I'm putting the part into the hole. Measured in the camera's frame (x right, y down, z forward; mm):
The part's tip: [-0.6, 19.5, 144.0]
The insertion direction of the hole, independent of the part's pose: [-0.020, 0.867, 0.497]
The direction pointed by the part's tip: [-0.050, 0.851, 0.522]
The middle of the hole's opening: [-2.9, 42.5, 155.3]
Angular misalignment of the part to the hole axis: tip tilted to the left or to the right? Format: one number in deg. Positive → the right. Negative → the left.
-2
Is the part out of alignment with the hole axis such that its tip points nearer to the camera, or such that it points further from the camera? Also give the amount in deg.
Further, 2°
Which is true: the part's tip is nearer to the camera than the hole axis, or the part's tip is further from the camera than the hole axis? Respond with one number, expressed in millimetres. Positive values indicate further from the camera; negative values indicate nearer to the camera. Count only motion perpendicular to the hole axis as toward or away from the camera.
1.6
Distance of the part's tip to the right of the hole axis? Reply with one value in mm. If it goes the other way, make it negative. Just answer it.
1.8
